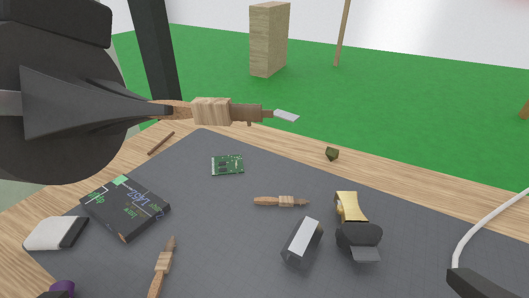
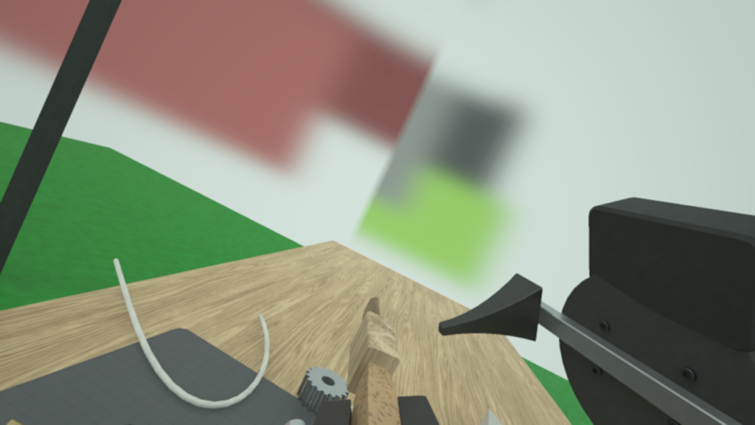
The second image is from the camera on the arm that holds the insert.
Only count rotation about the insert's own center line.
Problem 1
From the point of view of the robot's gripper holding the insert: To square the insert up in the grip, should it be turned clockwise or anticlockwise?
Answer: anticlockwise
